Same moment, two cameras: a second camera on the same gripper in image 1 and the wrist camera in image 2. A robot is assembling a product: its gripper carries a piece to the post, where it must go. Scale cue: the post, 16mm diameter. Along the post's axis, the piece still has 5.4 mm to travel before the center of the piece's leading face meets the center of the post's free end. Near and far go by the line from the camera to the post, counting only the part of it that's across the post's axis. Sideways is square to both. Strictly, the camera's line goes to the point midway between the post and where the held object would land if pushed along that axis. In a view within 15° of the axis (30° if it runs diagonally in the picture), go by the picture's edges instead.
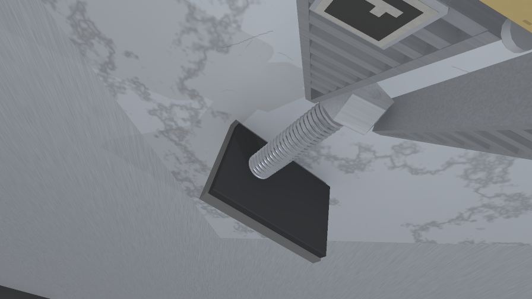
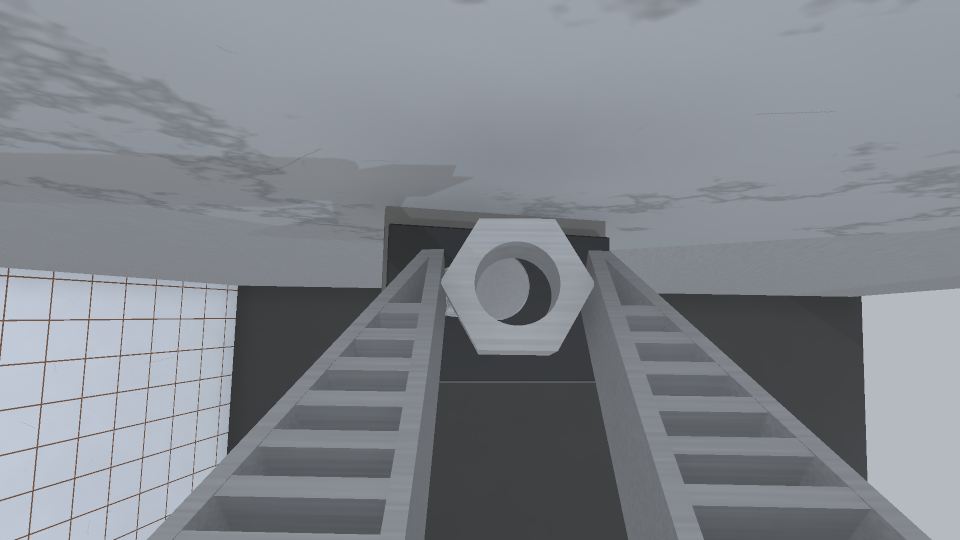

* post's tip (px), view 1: [333, 112]
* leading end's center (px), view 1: [345, 111]
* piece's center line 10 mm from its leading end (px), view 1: [359, 93]
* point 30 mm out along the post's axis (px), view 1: [391, 70]
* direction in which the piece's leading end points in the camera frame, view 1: [-0.41, 0.68, 0.61]
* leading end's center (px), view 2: [513, 294]
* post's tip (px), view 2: [497, 285]
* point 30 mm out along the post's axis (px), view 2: [544, 278]
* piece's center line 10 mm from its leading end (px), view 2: [516, 286]
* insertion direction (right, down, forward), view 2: [-0.22, 0.08, 0.97]
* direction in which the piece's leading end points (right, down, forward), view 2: [0.02, 0.22, 0.97]
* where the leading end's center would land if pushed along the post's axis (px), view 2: [506, 295]
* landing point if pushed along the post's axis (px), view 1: [336, 118]
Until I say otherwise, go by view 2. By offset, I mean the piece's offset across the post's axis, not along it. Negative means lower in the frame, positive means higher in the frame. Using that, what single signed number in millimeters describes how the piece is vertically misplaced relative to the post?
-2.4 mm
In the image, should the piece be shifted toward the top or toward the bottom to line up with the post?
Toward the top
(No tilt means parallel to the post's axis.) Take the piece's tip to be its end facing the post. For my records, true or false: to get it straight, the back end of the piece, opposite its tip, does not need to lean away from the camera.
False
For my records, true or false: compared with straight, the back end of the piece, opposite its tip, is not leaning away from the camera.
True
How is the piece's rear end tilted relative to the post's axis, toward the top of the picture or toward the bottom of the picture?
up
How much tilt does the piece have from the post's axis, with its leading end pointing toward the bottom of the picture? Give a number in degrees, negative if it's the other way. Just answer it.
9.9
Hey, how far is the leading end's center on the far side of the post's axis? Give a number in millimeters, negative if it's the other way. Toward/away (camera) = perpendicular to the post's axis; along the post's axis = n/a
1.8
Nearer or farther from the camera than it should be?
farther
